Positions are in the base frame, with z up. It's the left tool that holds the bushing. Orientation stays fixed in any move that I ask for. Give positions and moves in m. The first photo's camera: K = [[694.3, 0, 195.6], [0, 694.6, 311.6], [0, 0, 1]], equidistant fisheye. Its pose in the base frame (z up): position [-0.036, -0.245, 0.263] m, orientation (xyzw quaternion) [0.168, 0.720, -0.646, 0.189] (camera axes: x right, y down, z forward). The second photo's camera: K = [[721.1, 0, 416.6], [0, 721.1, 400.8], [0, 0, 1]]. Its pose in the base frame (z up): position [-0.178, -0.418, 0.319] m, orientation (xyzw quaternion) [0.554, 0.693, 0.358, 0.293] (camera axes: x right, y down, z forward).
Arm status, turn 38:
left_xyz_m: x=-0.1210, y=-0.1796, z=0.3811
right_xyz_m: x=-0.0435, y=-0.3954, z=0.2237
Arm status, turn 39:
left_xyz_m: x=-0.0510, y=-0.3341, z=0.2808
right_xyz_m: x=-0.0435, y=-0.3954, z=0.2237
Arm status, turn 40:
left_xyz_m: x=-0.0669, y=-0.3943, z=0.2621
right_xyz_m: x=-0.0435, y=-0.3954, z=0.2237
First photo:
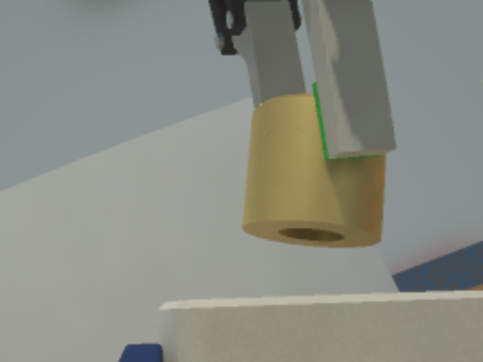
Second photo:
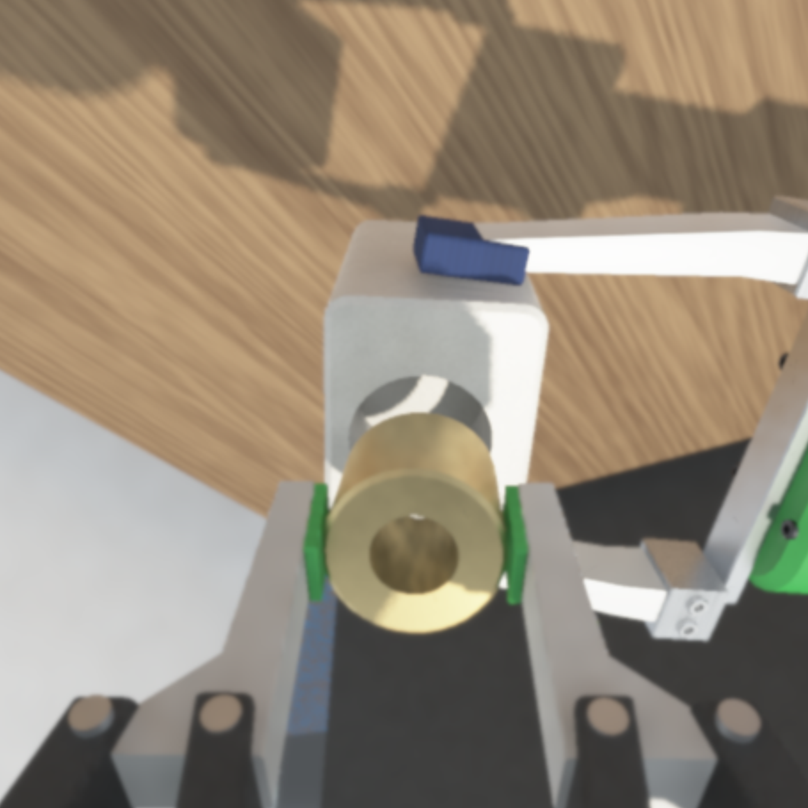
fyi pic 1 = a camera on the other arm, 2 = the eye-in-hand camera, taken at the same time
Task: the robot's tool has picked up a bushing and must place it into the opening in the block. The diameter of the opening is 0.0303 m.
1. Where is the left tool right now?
x=-0.0669, y=-0.3943, z=0.2621
